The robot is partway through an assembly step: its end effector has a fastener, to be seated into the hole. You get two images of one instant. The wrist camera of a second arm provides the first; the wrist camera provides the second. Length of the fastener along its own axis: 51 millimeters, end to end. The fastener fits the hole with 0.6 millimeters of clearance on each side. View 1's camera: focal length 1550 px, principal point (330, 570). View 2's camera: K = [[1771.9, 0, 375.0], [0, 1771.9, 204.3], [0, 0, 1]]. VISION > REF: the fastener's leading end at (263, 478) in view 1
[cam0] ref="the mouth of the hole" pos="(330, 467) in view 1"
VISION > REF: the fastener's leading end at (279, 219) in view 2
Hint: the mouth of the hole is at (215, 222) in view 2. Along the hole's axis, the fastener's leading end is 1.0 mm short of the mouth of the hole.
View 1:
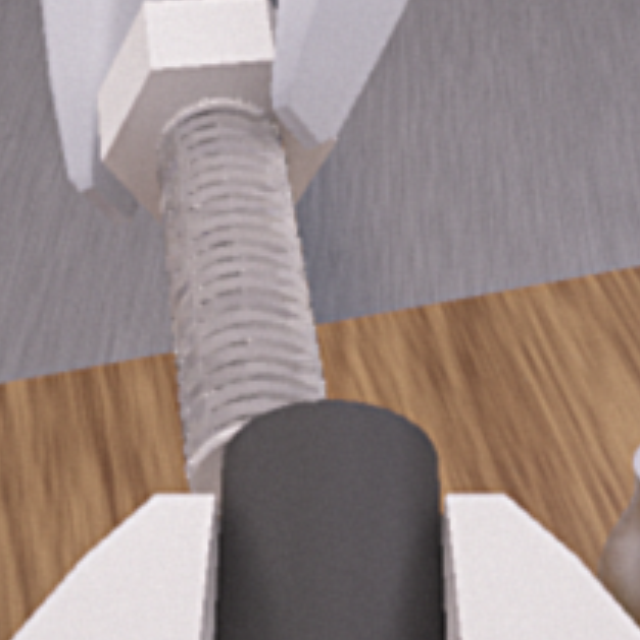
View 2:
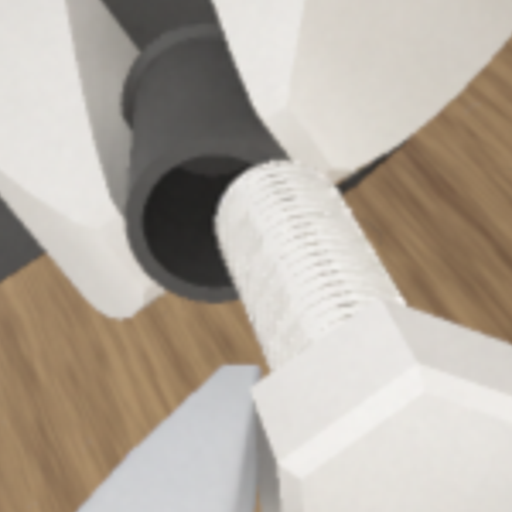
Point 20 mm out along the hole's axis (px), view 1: (330, 269)
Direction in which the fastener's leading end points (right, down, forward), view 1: [0.13, 0.80, -0.59]
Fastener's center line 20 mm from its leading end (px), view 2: (326, 314)
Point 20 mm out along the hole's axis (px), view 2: (217, 321)
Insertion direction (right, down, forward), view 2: [-0.09, -0.39, 0.92]
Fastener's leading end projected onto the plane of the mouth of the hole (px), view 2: (278, 215)
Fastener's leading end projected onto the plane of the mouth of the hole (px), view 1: (263, 488)
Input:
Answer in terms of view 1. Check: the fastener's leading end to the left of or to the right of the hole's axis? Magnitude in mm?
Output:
Left, 5 mm
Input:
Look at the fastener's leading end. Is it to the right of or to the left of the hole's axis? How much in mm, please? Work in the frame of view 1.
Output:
Left, 5 mm
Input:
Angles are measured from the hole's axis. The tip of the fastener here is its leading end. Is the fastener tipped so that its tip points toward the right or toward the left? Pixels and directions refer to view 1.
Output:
Its tip points toward the right.
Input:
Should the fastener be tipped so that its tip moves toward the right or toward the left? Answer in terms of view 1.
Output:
Its tip should move toward the left.
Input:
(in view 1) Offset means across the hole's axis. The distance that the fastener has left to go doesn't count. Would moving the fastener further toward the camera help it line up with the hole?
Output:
Yes
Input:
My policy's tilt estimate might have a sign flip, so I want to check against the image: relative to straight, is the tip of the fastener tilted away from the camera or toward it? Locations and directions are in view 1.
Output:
The tip is tilted toward the camera.
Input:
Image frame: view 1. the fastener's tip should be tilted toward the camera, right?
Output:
no
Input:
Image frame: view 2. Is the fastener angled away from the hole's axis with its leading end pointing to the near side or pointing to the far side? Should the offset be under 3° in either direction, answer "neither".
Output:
neither
